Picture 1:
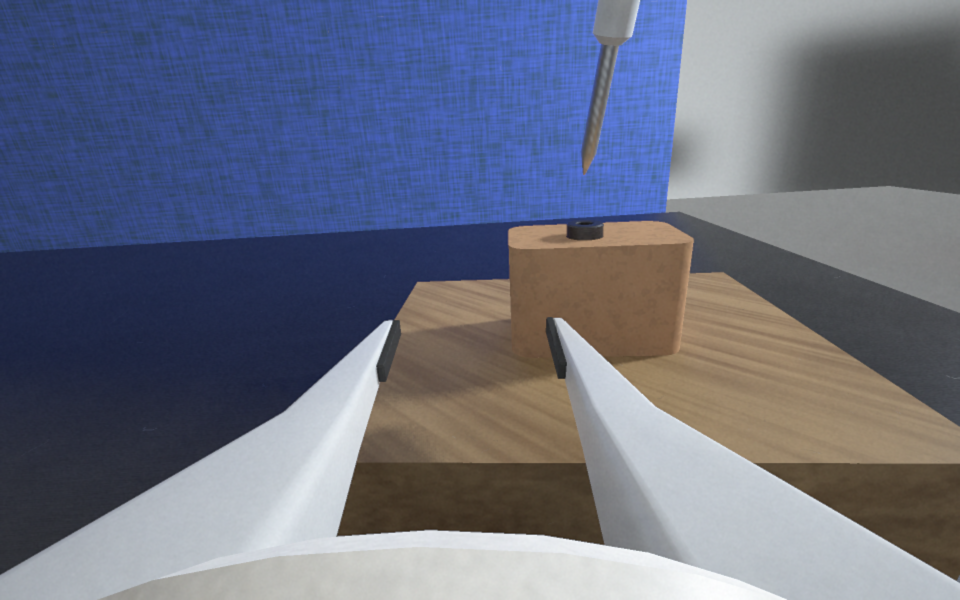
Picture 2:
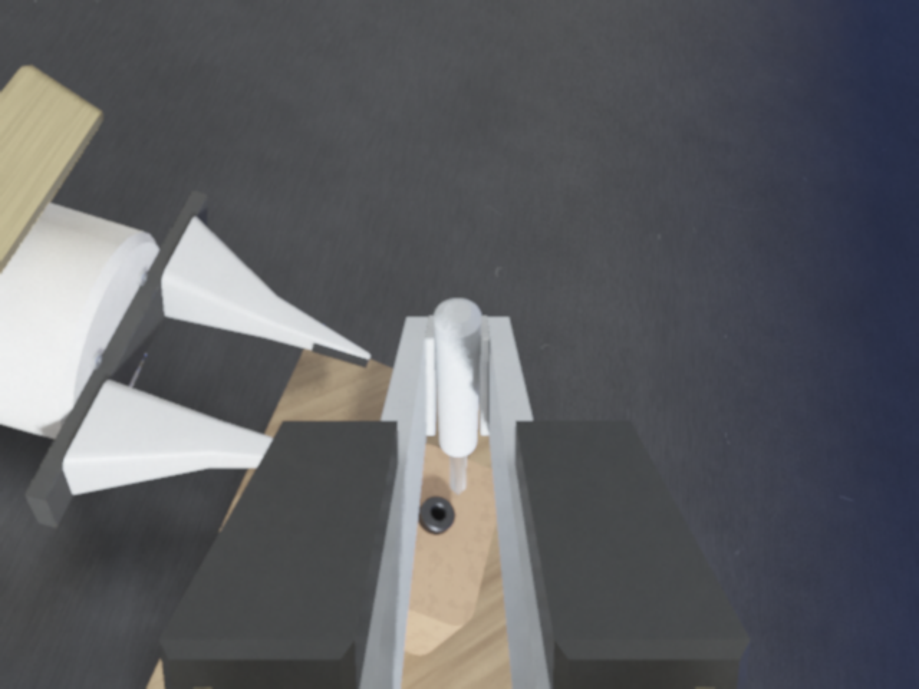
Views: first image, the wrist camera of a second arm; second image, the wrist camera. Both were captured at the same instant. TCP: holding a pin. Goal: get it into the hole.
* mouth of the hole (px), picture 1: (585, 223)
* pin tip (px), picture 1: (584, 174)
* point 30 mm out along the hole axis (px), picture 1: (588, 117)
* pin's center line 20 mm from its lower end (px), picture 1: (598, 103)
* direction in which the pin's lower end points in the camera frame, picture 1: [-0.04, 0.77, 0.64]
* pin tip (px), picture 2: (458, 494)
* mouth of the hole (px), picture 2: (438, 512)
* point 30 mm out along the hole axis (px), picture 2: (472, 472)
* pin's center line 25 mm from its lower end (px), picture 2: (458, 457)
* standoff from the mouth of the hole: 14.3 mm
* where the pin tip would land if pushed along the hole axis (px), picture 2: (442, 512)
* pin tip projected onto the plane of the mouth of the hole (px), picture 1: (582, 222)

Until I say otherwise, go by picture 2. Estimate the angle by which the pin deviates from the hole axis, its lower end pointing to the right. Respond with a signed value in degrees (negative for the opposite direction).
19

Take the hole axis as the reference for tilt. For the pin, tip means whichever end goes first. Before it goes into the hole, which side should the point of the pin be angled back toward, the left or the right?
It should be angled back toward the left.

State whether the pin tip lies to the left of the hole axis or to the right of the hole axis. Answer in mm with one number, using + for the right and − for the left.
1.3

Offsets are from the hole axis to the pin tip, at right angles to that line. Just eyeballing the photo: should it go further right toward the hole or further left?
It should go further left.
